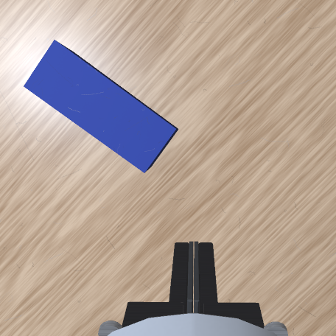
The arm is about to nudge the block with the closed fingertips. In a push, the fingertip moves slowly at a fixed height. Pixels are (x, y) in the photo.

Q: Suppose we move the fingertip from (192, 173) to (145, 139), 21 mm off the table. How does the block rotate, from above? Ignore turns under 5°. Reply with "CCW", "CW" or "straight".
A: straight
